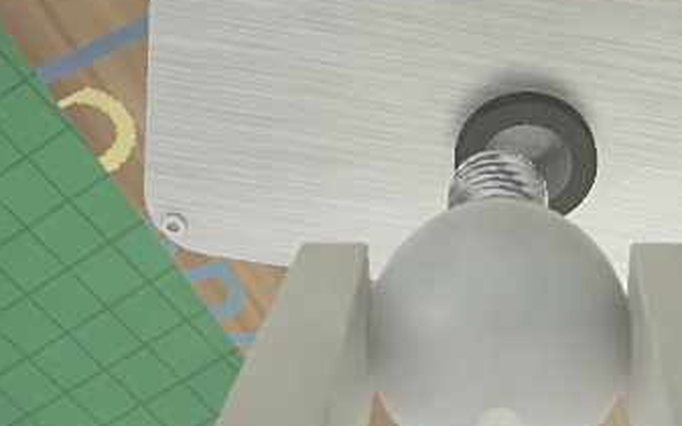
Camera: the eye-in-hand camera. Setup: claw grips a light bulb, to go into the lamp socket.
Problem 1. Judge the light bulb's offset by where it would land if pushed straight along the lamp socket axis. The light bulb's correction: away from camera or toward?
Away from the camera.
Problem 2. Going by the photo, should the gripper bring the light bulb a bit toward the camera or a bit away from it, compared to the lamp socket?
A bit away from the camera, 7.9 mm.
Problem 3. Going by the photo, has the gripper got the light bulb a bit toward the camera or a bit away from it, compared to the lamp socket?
A bit toward the camera, 7.9 mm.
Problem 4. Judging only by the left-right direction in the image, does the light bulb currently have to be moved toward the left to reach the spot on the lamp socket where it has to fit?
No
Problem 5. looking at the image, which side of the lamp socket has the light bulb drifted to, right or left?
left
